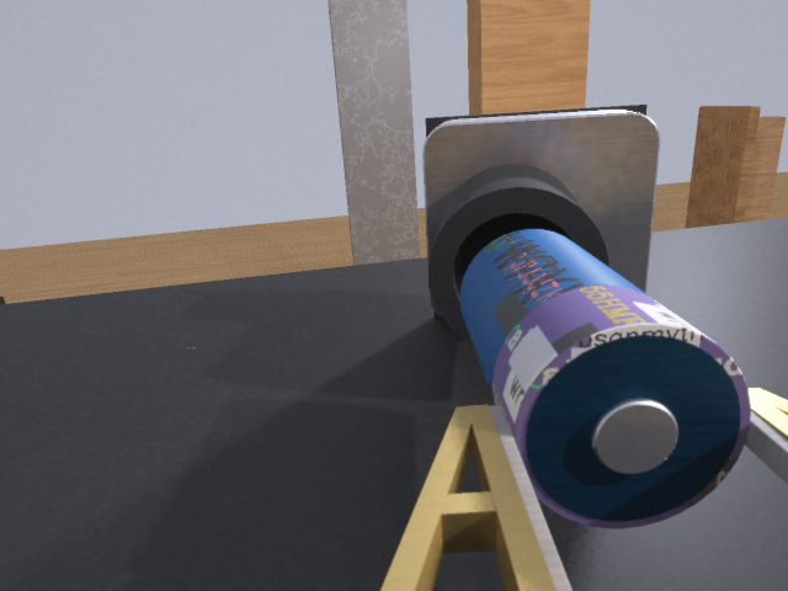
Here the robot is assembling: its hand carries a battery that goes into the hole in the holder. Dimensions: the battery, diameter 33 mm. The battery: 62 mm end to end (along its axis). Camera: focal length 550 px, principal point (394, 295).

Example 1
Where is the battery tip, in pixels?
(527, 295)
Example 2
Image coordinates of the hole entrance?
(516, 275)
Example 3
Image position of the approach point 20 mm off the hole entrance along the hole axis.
(520, 302)
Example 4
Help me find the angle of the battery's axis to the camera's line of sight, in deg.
23 degrees
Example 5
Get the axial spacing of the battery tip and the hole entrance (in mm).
13.3 mm
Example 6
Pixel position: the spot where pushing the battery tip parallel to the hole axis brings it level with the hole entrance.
(523, 277)
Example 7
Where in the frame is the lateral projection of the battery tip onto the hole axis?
(518, 292)
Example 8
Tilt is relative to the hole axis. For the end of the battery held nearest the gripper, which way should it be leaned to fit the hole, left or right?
left
